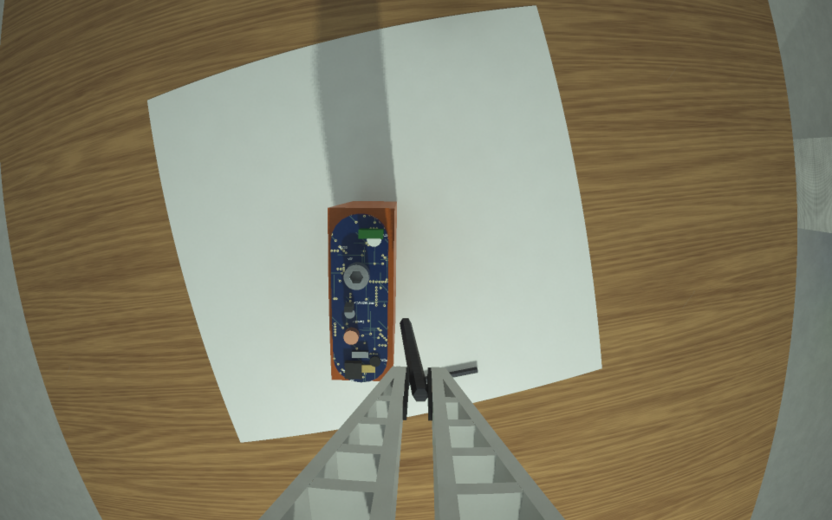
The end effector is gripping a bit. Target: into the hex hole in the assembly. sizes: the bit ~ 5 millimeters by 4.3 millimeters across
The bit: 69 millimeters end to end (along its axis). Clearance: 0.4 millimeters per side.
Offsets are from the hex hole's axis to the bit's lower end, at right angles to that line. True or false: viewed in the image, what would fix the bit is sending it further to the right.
False
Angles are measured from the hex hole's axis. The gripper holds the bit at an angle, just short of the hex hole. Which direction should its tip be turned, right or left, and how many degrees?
Right, 3 degrees
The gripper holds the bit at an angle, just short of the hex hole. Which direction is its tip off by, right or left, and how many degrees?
Left, 3 degrees
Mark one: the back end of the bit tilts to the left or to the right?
right
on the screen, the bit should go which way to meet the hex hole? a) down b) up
b
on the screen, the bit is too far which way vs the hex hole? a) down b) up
a
